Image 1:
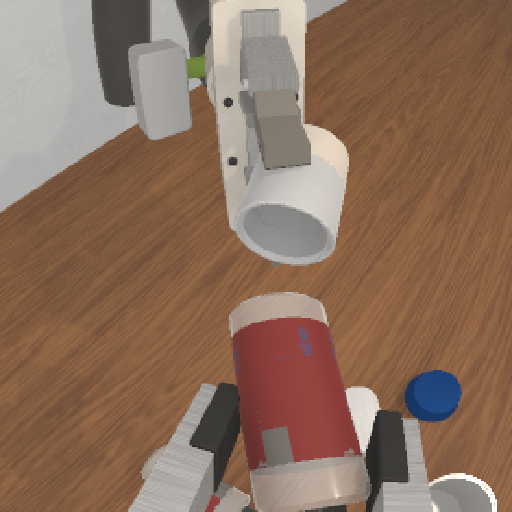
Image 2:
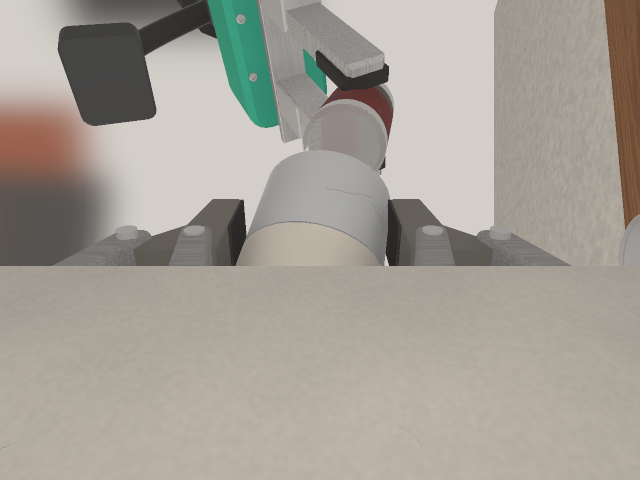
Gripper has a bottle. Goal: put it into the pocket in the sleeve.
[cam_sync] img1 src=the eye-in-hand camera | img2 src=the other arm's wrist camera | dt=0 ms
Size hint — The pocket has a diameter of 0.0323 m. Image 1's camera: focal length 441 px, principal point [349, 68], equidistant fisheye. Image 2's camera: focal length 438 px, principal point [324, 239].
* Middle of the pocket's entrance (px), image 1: [283, 236]
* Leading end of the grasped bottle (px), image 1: [276, 311]
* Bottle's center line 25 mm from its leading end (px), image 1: [288, 381]
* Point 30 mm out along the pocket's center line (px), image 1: [264, 305]
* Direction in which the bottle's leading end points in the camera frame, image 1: [-0.23, -0.53, 0.81]
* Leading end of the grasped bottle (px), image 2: [342, 148]
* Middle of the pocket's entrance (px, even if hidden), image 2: [327, 199]
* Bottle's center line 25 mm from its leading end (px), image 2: [351, 129]
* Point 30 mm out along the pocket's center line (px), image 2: [341, 140]
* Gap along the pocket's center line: 31 mm
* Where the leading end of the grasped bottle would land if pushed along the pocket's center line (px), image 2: [328, 209]
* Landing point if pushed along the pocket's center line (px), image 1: [294, 239]
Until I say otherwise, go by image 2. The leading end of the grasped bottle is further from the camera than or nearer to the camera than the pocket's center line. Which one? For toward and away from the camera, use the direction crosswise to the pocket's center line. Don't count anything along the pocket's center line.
Further
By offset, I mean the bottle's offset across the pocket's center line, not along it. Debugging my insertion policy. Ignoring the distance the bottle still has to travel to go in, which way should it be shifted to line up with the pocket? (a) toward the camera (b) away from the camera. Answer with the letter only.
a
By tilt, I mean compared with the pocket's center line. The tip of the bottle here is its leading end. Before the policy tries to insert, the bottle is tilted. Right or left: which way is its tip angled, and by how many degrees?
Left, 4 degrees
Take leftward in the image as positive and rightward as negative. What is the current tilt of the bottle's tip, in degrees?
4°
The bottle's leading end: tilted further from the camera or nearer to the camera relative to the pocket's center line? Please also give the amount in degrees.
19° nearer
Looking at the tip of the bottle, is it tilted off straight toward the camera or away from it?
Toward
